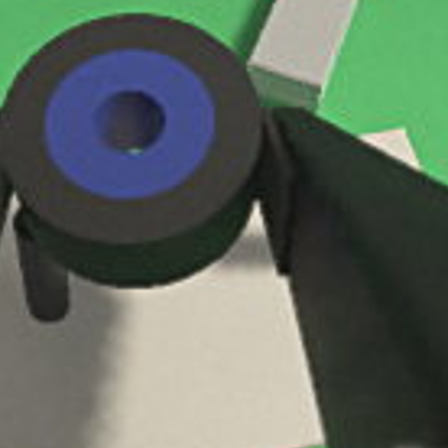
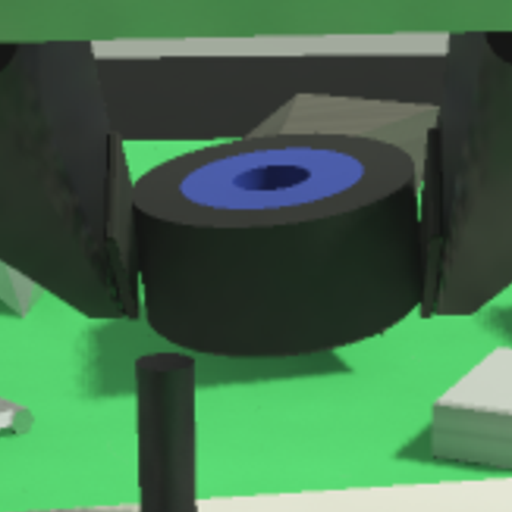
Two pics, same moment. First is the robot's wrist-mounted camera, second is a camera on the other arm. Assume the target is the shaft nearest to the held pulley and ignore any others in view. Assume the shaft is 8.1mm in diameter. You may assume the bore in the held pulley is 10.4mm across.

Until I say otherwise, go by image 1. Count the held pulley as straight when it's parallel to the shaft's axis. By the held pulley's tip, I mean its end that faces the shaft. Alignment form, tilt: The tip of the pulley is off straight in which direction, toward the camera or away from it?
The tip is off straight by 5° away from the camera.
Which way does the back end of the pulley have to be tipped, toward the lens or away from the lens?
Away from the lens
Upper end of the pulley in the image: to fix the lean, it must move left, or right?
right
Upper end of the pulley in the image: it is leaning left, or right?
left
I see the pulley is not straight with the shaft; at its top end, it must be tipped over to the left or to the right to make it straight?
It must be tipped to the right.
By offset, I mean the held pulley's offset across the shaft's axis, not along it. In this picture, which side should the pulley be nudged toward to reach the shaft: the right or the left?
It should be nudged toward the left.
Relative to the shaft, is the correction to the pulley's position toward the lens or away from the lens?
Toward the lens
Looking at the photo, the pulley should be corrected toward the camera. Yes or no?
Yes
